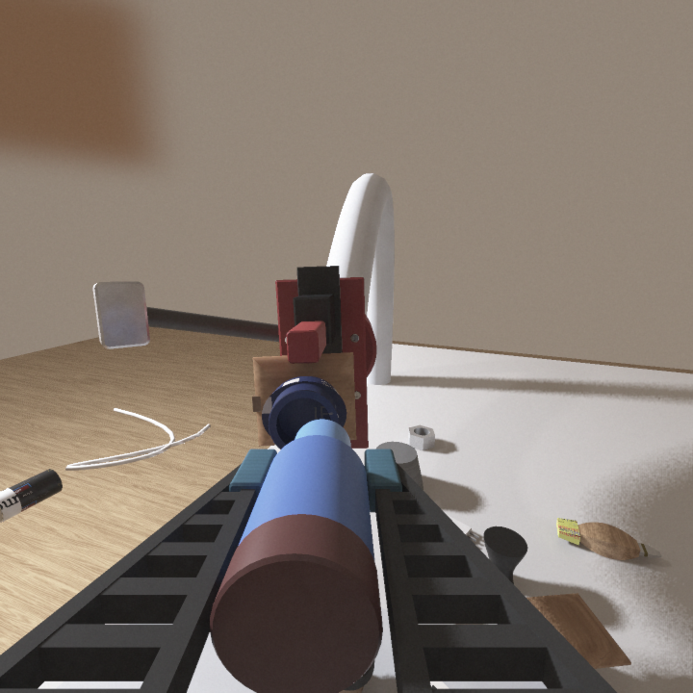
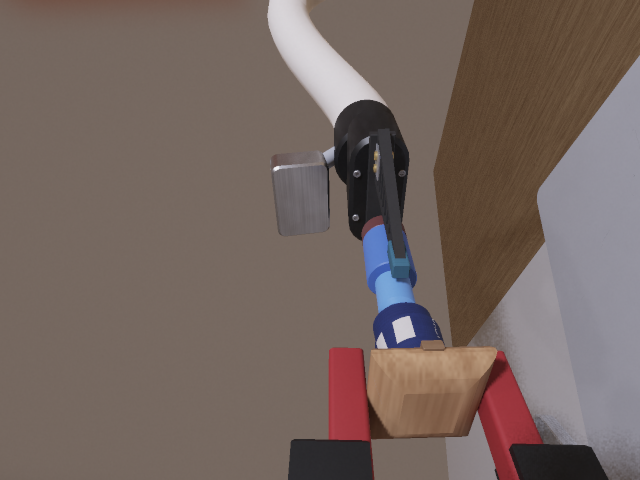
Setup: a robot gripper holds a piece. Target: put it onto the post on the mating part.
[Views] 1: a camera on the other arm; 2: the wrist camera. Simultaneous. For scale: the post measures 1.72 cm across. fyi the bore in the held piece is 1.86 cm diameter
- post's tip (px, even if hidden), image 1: (322, 443)
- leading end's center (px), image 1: (303, 424)
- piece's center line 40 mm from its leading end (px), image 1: (306, 395)
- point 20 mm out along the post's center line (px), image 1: (326, 419)
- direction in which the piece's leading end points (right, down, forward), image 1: [0.09, 0.12, -0.99]
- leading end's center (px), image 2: (401, 324)
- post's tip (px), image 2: (398, 313)
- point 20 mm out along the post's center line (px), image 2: (405, 350)
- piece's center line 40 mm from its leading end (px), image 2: (429, 413)
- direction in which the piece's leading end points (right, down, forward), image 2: [-0.03, -0.52, 0.86]
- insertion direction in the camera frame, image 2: [0.03, -0.59, 0.81]
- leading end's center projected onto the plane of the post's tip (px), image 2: (397, 301)
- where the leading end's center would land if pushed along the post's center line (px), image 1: (299, 440)

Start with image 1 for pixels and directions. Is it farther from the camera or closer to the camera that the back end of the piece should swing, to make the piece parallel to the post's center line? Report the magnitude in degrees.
closer, 5°

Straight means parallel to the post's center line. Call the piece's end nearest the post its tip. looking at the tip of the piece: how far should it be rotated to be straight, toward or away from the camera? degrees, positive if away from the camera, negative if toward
+5°

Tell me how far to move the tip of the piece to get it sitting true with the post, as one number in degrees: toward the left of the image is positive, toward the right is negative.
4°

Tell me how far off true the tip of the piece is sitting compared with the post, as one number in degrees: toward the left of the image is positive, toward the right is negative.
-4°
